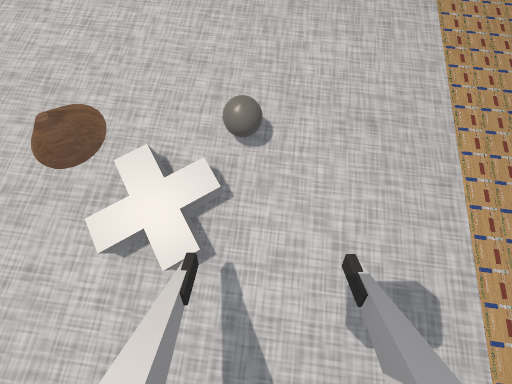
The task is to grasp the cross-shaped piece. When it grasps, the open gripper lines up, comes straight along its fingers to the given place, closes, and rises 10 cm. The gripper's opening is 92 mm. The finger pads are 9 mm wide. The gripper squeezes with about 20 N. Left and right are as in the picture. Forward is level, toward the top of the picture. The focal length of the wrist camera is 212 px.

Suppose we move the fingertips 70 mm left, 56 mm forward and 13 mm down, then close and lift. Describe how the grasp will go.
It slips out as the fingers close.

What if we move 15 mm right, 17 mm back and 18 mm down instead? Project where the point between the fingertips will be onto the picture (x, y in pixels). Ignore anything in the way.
(290, 284)

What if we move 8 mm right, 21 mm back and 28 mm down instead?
(279, 288)

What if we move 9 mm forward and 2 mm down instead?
(270, 244)

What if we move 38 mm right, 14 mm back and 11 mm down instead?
(327, 281)

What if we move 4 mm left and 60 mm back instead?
(265, 372)

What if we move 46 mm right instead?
(343, 259)
